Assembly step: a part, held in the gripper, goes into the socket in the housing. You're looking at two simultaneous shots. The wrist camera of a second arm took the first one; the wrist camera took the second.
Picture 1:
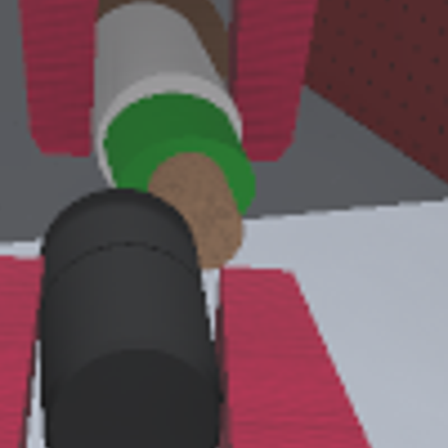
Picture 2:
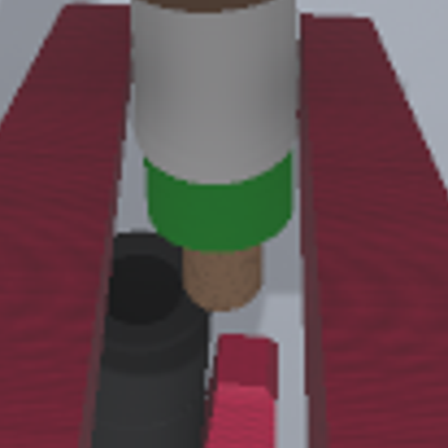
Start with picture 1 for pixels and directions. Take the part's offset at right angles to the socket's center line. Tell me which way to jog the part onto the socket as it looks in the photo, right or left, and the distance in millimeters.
Left, 7 millimeters
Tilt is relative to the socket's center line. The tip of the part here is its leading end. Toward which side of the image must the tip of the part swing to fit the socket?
Left
